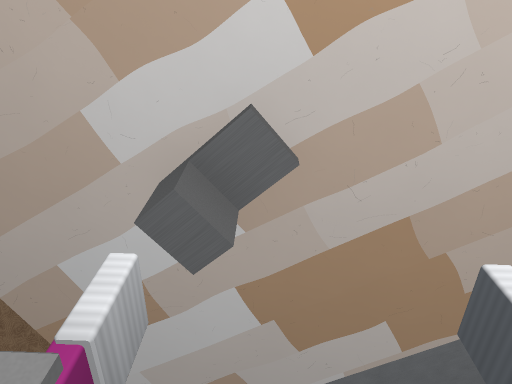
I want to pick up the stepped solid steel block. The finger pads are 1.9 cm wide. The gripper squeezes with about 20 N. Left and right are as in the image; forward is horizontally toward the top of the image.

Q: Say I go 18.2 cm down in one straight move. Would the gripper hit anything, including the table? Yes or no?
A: No
